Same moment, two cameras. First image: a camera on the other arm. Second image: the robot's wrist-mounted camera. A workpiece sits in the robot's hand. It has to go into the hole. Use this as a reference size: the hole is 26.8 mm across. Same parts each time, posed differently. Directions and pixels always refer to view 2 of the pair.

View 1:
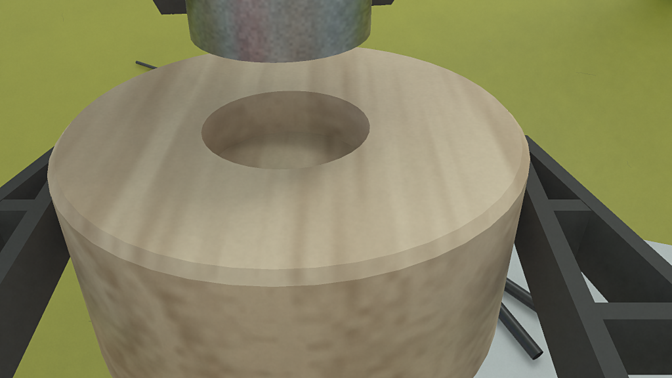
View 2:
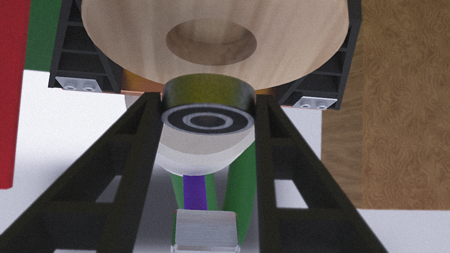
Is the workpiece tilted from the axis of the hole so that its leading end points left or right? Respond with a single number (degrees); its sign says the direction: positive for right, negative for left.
0.0
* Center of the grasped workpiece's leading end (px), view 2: (209, 93)
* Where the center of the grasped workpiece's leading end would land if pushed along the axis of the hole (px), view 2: (211, 44)
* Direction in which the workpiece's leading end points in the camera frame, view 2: [0.03, -0.95, 0.32]

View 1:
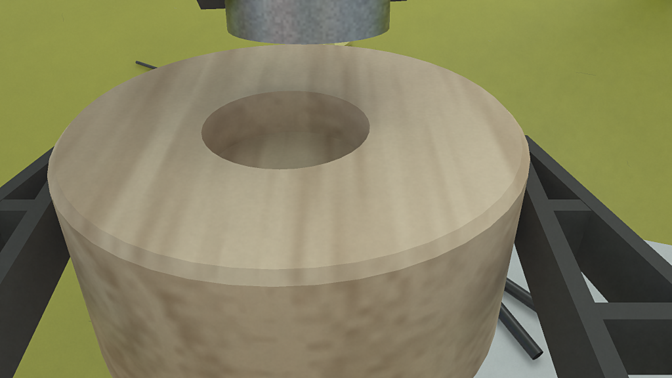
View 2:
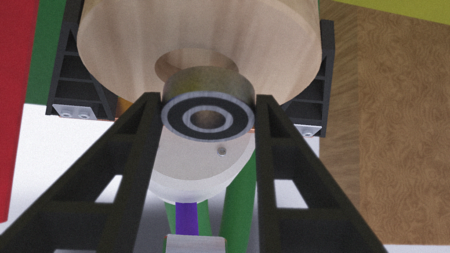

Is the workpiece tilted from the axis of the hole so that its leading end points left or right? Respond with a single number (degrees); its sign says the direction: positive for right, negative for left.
0.0
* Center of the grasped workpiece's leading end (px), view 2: (209, 95)
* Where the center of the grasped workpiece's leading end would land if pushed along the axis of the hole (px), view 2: (211, 56)
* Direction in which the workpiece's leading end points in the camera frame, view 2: [0.02, -0.85, 0.52]

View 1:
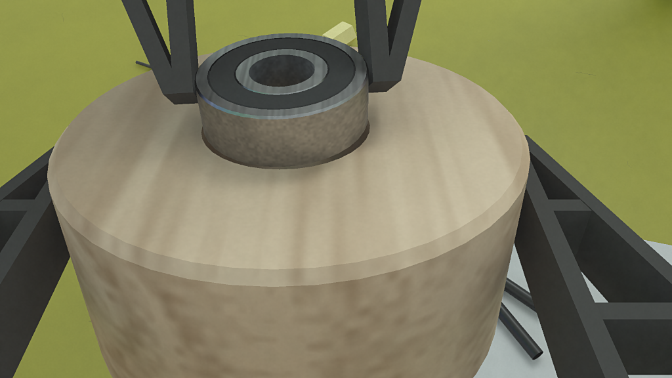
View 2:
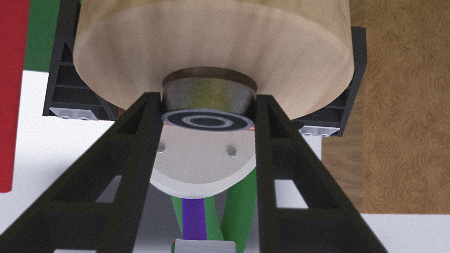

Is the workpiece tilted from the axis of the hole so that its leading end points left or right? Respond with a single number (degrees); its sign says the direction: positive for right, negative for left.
1.6
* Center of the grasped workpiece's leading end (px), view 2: (209, 93)
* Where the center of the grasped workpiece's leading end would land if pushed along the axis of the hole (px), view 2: (210, 88)
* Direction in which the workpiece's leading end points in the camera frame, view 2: [0.06, -0.97, 0.22]

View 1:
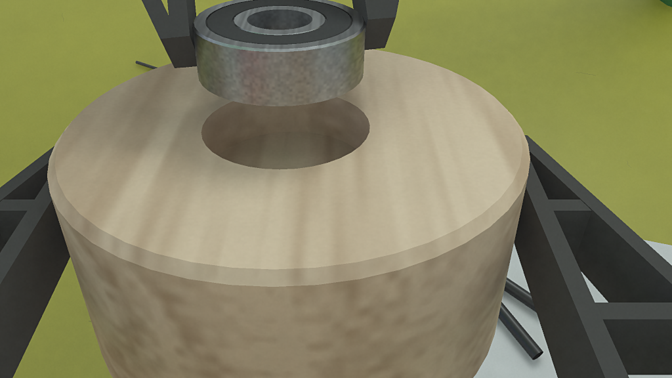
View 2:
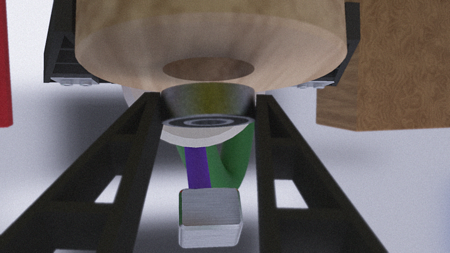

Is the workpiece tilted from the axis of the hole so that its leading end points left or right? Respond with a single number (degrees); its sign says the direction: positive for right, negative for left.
-1.0
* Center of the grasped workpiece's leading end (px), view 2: (207, 93)
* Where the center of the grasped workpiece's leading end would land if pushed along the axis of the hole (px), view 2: (207, 66)
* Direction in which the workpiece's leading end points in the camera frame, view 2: [-0.04, -0.99, 0.13]
